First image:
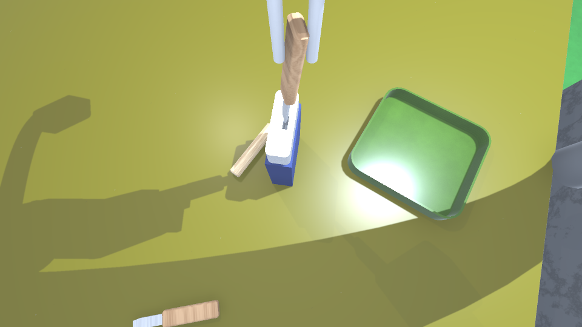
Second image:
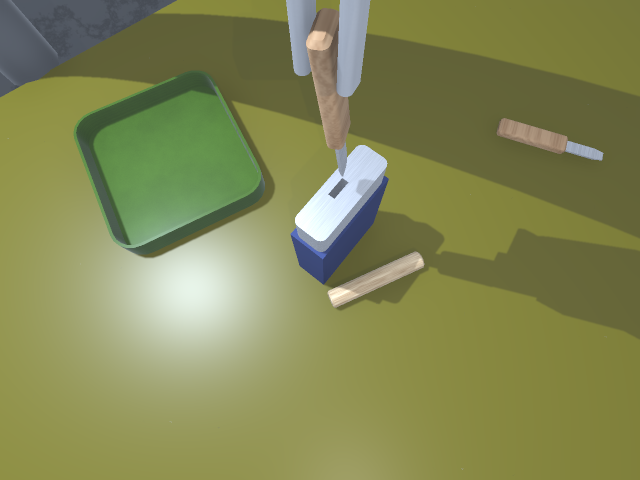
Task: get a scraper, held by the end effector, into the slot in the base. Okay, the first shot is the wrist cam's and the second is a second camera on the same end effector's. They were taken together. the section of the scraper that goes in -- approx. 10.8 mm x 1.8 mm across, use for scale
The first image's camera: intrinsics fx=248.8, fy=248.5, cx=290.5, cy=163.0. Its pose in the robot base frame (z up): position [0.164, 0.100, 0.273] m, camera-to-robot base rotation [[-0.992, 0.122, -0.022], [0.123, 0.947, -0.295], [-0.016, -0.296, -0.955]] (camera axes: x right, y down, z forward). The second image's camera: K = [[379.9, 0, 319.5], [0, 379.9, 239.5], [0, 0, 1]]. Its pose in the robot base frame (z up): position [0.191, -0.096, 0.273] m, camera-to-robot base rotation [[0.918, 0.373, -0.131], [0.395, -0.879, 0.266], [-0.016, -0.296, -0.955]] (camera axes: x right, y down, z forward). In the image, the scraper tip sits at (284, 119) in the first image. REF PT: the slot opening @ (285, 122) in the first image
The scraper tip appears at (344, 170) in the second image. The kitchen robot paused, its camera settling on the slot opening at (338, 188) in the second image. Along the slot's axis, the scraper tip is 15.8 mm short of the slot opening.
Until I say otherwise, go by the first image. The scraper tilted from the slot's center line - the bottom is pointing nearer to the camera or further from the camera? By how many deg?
1.4° nearer
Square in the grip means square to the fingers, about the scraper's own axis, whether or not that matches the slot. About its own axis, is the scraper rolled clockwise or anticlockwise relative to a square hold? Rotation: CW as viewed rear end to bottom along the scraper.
anticlockwise
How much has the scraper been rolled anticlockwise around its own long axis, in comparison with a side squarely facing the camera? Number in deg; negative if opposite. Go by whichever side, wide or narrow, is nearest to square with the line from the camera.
21.8
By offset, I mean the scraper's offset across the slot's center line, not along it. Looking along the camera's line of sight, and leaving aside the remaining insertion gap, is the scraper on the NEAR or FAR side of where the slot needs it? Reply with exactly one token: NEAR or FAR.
NEAR
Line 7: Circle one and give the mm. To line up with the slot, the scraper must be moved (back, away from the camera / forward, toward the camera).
Back, away from the camera, 4.4 mm
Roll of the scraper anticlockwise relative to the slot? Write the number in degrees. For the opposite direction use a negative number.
23.0
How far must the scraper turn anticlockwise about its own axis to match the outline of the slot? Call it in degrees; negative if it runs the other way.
-23.0
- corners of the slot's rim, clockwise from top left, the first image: (284, 115), (289, 116), (287, 129), (281, 129)
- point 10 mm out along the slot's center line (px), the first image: (285, 117)
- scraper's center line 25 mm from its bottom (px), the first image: (286, 102)
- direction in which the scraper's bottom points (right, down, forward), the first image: [-0.10, 0.33, 0.94]
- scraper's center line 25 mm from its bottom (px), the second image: (340, 145)
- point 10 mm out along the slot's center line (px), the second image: (338, 180)
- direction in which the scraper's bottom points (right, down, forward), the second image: [0.13, 0.32, 0.94]
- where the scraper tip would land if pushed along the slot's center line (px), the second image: (342, 182)
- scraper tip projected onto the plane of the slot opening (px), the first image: (284, 127)
